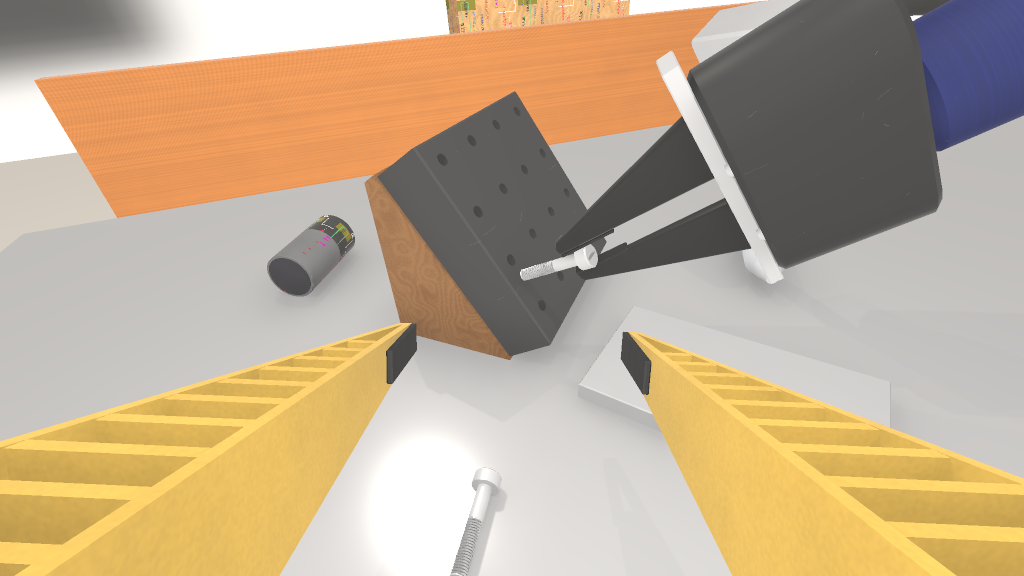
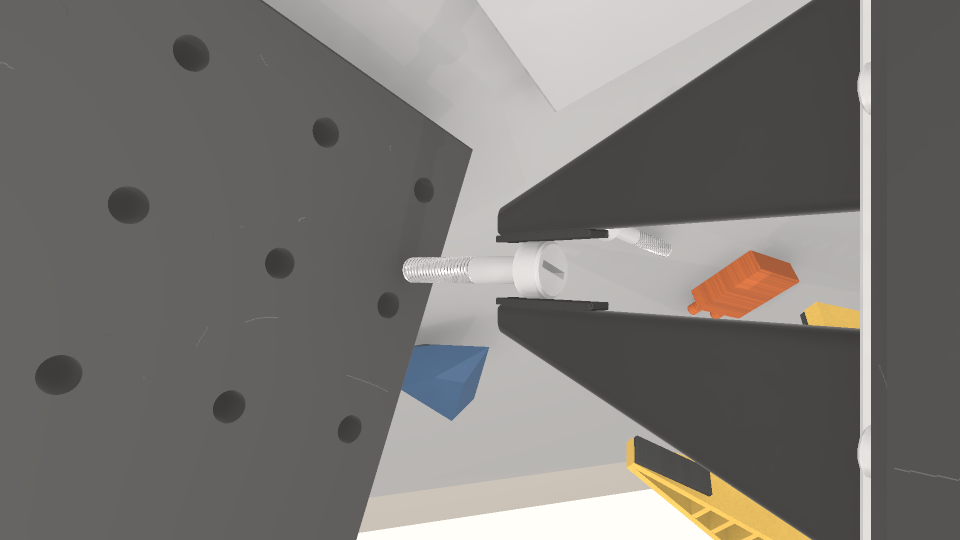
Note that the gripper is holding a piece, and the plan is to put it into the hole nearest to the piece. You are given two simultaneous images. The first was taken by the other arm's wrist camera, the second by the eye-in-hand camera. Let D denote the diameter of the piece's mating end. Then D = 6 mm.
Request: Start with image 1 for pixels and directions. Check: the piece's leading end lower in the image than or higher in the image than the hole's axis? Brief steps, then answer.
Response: Tip at (523, 275), hole at (511, 260)
Gap along the axis ≈ 2.3 mm
Pushed straight in, it lands at (520, 276)
Its miss has a component of 18.6 px toward the bottom of the picture
Scale that way ≈ 1.98 px/mm
Offset = 18.6 / 1.98 = 9.4 mm
Final answer: Lower
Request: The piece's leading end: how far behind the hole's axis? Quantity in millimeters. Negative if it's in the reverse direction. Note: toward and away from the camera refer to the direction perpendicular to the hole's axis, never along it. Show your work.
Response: Image 1: tip at (523, 275), hole at (511, 260)
Image 2: tip at (411, 269), hole at (388, 305)
Let g be the gap along the axis, d the offset away from image 1's camera, and s the offset downward in image 1
s ≈ 9.4 mm
In image 1 it looks 2.5 mm out along the axis: 0.8 g + 0.6 d - 0.02 s = 2.5
In image 2 it looks 3.8 mm out along the axis: 0.62 g - 0.7 d + 0.36 s = 3.8
Solving: g = 2.3 mm, d = 1.4 mm
Final answer: 1.4
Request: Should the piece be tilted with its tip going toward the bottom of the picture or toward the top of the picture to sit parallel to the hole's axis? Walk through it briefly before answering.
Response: Tip at (523, 275)
30 mm back along its center line: (573, 260)
If it were straight, that would be at (571, 254)
The difference has a component of 5.6 px toward the bottom of the picture
At about 2.16 px/mm, that's 5.6 / 2.16 = 2.6 mm
Its back end leans asin(2.6 / 30) = 5° that way, so its tip points toward the top of the picture
Final answer: Down
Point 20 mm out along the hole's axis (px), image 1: (541, 246)
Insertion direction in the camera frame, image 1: [-0.73, 0.29, 0.62]
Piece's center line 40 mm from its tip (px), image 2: (553, 269)
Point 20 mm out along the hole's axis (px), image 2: (446, 314)
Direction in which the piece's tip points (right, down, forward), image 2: [-0.76, 0.00, 0.65]
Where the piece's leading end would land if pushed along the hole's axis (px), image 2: (405, 269)
